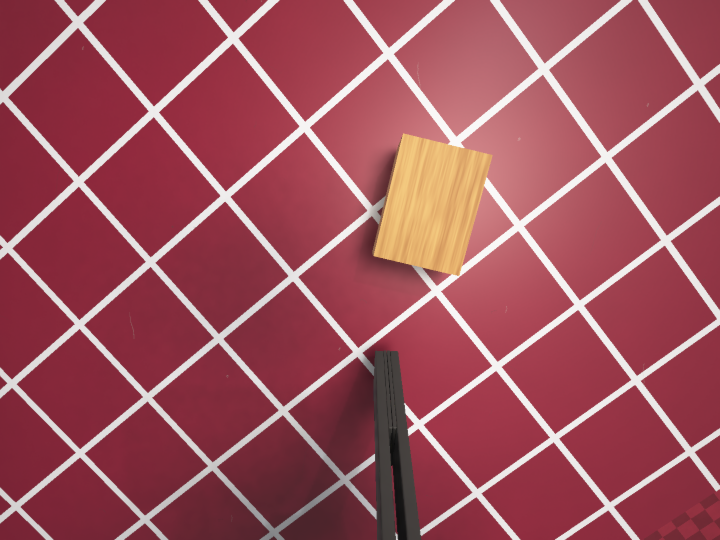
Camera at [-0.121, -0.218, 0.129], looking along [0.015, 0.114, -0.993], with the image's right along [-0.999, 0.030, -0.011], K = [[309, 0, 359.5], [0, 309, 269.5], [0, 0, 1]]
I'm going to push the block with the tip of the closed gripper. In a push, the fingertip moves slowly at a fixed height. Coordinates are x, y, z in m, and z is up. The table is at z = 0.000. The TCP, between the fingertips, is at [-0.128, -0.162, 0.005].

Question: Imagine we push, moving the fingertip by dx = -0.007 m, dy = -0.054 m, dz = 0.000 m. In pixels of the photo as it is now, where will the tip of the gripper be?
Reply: [399, 237]

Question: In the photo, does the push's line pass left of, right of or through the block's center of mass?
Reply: Left of it

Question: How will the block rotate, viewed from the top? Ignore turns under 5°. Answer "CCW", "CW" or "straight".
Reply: CW

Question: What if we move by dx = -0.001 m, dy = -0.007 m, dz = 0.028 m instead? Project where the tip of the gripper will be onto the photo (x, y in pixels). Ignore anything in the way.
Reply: [393, 386]
